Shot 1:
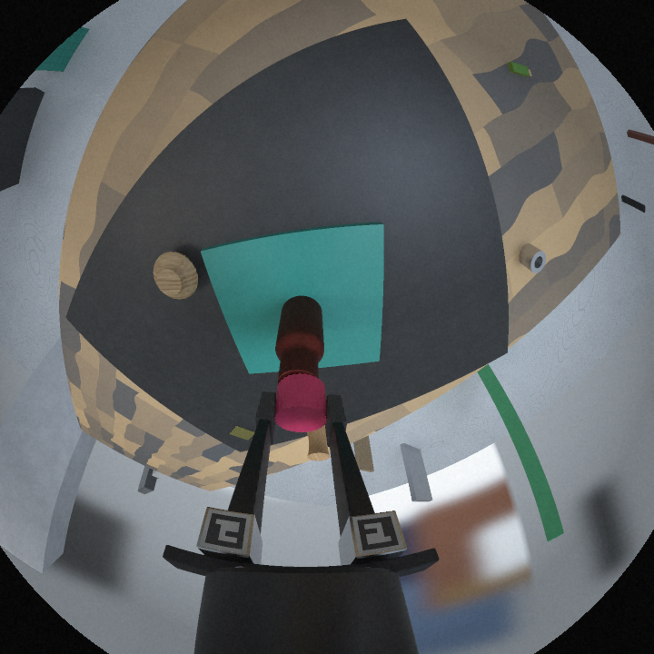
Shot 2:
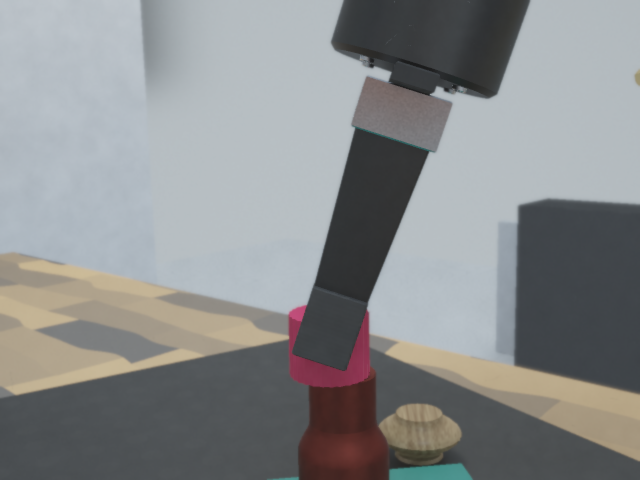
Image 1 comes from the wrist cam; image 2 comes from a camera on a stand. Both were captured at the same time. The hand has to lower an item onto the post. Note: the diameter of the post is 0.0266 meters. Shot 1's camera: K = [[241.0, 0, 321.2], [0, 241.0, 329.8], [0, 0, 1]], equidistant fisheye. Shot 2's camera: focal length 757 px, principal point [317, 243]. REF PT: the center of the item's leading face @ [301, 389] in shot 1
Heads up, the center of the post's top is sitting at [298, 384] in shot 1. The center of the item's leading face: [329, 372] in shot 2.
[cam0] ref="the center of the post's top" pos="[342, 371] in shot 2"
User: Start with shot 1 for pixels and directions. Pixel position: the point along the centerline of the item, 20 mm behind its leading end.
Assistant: [300, 414]
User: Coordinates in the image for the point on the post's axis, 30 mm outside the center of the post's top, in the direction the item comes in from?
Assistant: [296, 425]
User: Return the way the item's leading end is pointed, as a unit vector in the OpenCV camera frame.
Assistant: [-0.04, -0.62, 0.79]
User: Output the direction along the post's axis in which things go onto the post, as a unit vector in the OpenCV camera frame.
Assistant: [-0.04, -0.62, 0.78]
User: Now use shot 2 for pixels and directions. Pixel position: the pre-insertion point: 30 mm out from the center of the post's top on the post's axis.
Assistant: [340, 296]
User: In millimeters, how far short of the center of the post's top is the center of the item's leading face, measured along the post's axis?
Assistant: 0.3 mm
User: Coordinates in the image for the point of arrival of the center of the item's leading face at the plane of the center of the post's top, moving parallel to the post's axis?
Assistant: [329, 373]
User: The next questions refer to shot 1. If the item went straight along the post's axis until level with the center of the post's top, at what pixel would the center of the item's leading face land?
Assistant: [301, 388]
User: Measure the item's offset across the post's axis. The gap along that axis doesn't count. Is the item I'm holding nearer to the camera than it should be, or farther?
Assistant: It's farther than it should be.
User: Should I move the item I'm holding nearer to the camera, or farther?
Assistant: I should move it nearer.
